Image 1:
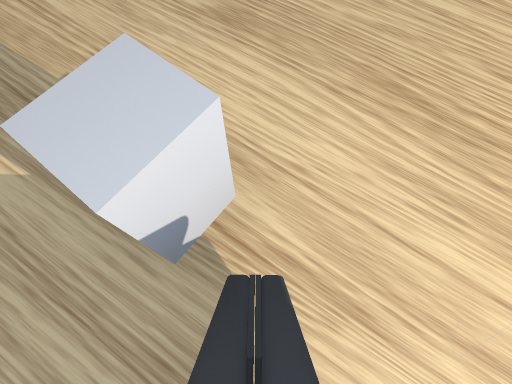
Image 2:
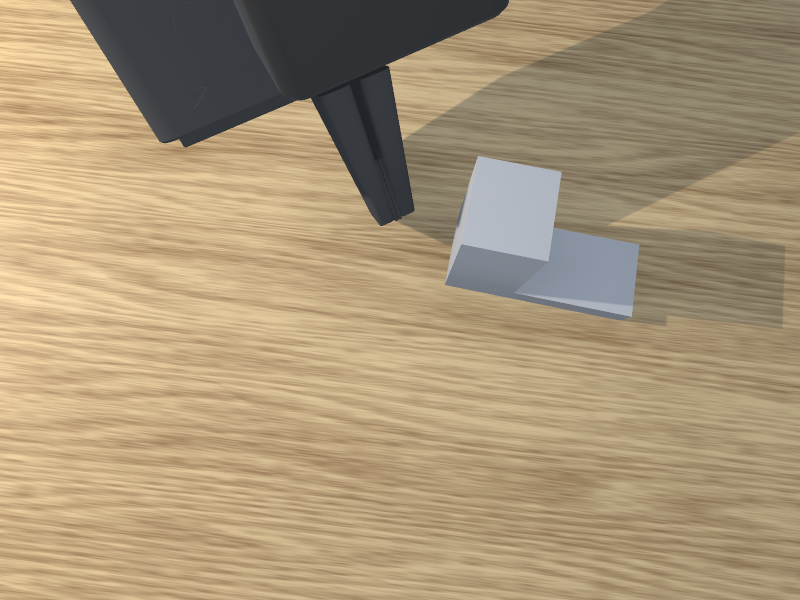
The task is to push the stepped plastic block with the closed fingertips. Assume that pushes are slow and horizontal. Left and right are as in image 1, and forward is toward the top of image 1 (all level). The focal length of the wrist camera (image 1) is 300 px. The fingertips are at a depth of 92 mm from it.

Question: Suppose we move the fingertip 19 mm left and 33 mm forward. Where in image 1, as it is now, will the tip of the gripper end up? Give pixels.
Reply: [200, 196]

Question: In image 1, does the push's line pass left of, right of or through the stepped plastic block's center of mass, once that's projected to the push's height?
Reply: Right of it

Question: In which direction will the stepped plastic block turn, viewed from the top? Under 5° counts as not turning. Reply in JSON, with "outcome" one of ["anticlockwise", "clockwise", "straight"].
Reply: {"outcome": "anticlockwise"}

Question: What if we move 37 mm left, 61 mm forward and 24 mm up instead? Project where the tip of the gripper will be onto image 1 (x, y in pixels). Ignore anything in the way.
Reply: [135, 83]
